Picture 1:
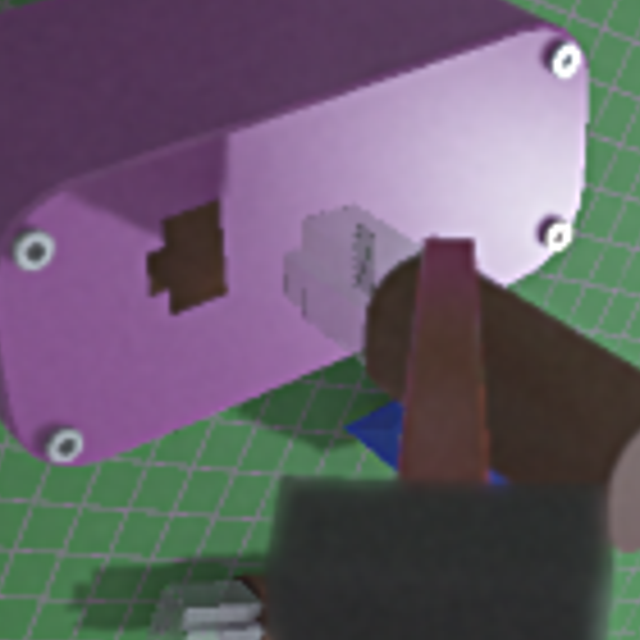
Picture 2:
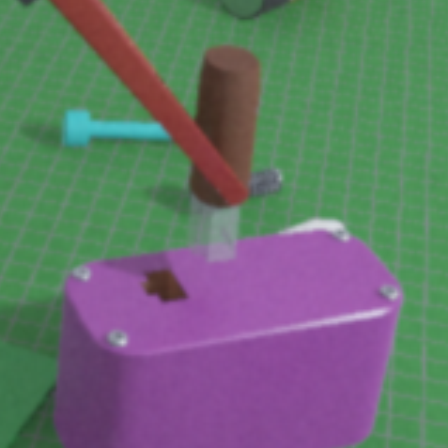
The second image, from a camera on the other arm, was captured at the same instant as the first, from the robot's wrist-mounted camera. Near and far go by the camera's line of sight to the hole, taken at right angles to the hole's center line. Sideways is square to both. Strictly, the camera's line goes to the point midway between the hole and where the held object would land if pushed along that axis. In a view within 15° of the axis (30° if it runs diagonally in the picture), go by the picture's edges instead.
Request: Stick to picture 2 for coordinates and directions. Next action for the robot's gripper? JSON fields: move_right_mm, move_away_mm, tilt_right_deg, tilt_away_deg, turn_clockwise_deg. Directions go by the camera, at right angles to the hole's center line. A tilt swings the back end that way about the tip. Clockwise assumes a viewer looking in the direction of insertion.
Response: {"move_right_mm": -9.5, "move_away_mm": -5.0, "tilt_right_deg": 2, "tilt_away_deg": -3, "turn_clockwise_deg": -4}
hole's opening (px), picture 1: x=195, y=258
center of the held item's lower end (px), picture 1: x=327, y=260
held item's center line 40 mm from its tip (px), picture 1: x=586, y=436
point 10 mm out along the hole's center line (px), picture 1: x=245, y=302
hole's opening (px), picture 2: x=166, y=285
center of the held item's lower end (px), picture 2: x=212, y=248
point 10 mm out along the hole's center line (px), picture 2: x=170, y=250
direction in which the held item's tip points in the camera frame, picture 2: [-0.06, 0.89, 0.45]
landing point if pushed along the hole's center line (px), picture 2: x=208, y=278
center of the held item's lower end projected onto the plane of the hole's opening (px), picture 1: x=281, y=224
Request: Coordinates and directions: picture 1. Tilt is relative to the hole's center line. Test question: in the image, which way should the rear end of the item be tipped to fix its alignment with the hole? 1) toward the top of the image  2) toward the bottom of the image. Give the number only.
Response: 2
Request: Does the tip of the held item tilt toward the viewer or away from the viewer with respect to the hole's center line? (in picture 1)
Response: away
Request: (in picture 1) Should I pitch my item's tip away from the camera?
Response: No.
